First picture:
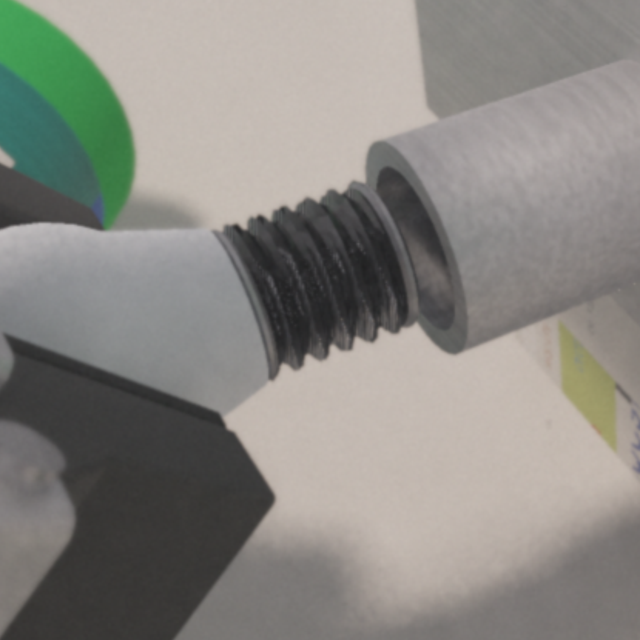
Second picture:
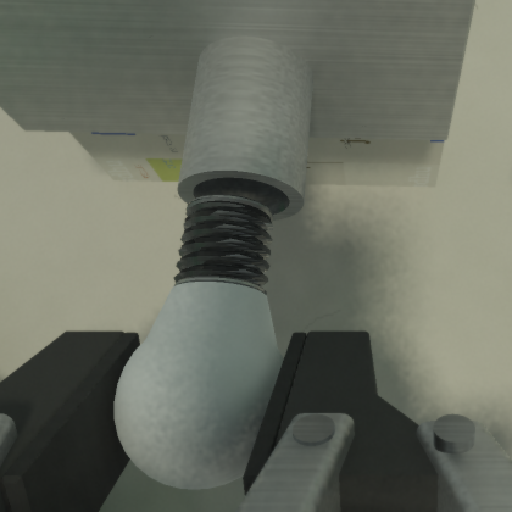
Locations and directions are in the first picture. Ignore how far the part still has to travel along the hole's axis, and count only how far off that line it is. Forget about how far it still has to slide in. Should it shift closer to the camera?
Yes

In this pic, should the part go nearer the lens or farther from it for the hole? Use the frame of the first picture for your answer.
Nearer

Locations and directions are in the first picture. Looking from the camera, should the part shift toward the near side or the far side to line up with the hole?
Near side
